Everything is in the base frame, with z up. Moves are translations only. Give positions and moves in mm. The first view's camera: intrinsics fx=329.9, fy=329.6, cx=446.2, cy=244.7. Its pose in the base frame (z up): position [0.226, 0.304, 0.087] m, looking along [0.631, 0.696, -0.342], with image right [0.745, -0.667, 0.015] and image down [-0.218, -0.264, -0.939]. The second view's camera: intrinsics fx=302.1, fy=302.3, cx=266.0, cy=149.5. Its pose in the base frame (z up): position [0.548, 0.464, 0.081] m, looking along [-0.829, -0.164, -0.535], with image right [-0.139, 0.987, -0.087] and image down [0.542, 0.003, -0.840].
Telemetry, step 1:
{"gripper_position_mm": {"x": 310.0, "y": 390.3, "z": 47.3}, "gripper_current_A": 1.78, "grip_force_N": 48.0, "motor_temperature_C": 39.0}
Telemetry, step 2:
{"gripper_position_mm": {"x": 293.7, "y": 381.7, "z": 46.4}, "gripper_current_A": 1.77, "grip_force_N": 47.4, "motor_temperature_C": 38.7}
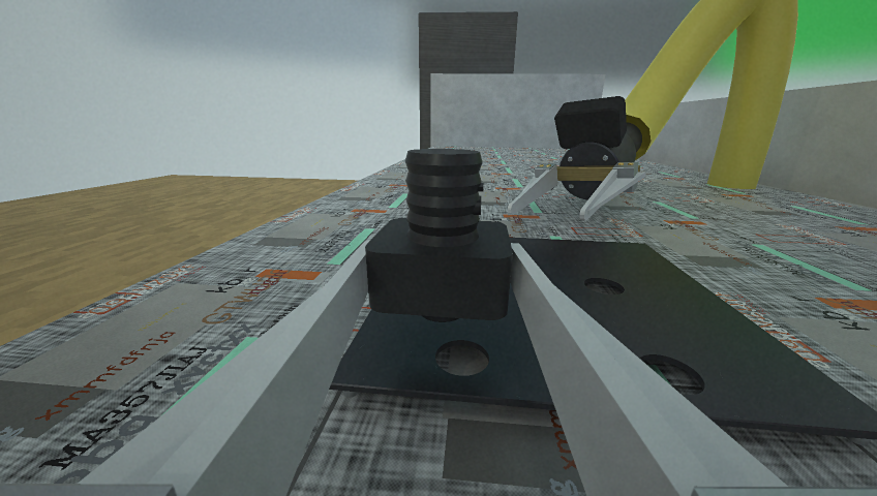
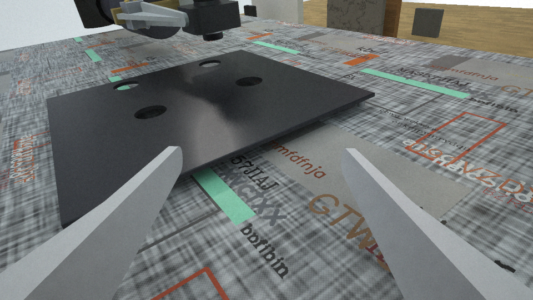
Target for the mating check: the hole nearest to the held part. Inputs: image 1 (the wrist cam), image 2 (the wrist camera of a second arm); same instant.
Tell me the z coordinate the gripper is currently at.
46.4 mm

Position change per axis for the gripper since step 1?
{"x": -16.3, "y": -8.6, "z": -0.9}

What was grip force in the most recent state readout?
47.4 N

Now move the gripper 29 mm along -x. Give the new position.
{"x": 264.7, "y": 381.7, "z": 46.4}
